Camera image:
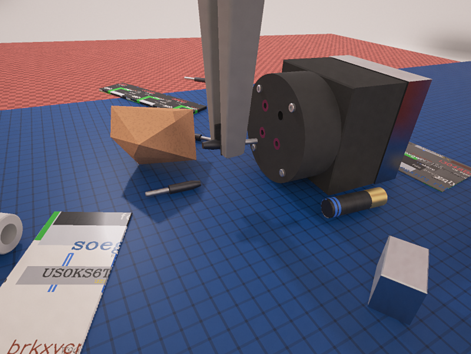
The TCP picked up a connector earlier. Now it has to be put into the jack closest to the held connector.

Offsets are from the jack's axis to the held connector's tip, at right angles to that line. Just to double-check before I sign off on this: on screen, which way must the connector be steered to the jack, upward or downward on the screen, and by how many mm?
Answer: Downward, 5 mm
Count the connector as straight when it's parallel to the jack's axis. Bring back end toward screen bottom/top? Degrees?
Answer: Toward screen bottom, 4°
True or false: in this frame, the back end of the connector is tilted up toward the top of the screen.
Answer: True
